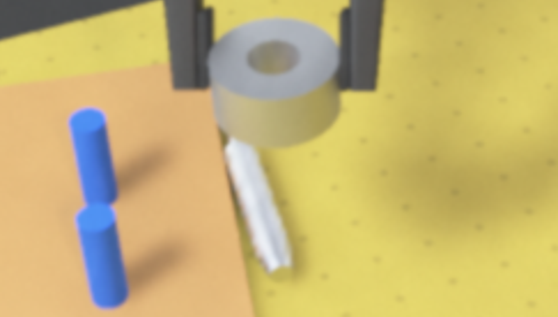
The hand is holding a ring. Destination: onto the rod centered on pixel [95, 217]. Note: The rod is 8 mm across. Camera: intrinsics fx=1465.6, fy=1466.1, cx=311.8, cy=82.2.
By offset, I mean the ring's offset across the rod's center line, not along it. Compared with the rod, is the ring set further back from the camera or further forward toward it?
Further forward

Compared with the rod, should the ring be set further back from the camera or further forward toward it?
Further back

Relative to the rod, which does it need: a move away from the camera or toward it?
away

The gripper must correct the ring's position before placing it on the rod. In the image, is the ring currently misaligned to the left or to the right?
To the right

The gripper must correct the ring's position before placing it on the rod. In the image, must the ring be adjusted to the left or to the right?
To the left
